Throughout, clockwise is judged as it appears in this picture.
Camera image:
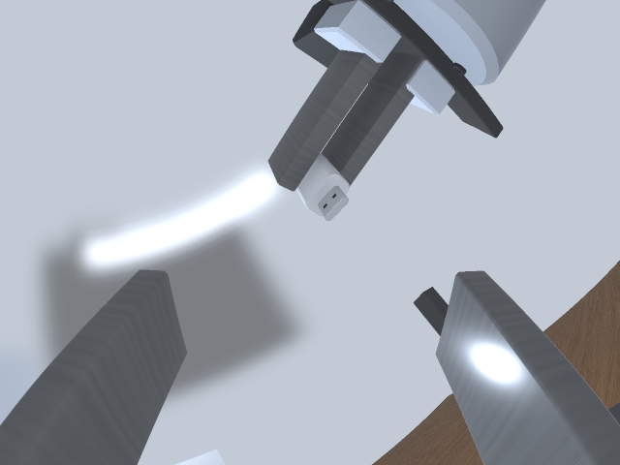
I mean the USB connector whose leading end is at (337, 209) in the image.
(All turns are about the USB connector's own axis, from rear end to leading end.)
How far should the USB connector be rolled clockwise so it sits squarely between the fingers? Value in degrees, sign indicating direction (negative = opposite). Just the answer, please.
-9
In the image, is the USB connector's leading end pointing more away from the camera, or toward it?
toward
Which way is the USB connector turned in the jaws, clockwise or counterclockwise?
clockwise
